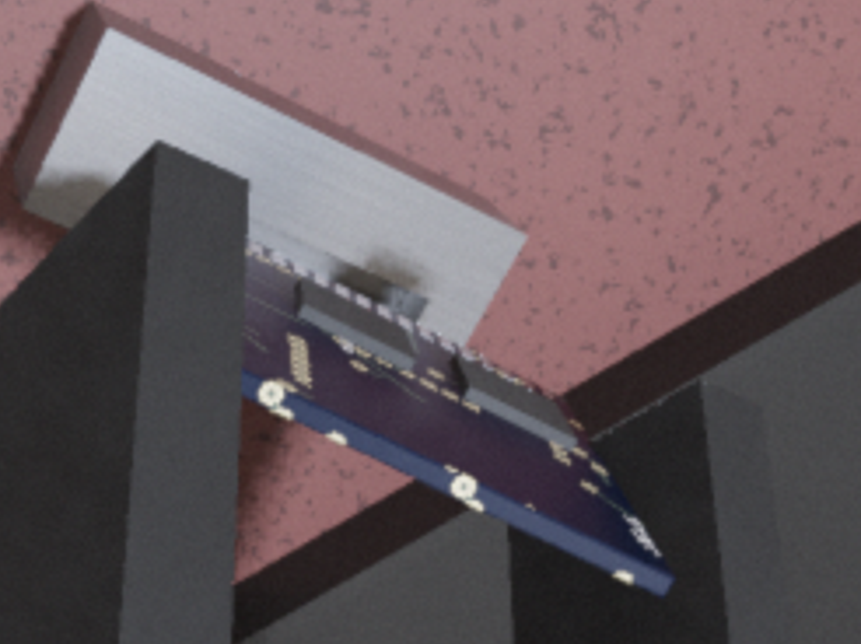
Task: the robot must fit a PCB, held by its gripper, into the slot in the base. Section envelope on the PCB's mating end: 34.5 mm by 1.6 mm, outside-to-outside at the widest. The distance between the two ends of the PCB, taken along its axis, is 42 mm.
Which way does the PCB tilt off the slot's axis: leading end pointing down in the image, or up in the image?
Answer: Down
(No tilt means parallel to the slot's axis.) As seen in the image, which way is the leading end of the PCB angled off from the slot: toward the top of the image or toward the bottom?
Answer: bottom
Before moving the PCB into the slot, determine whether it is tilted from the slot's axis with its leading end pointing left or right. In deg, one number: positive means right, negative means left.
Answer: 11.2
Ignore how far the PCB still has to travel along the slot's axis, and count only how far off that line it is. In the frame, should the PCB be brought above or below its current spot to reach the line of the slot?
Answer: Below
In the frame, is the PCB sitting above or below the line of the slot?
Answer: Above
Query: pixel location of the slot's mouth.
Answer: [279, 247]
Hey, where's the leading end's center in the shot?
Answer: [385, 317]
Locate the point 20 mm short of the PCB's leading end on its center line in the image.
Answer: [405, 380]
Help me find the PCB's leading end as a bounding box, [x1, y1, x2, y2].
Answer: [200, 219, 562, 411]
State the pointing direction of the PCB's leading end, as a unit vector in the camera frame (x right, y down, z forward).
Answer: [-0.05, -0.32, 0.94]
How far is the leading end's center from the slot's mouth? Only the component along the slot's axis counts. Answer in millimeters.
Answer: 34.3 mm
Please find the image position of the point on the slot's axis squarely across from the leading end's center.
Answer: [363, 373]
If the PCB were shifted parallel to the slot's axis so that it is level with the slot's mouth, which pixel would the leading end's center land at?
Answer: [296, 199]
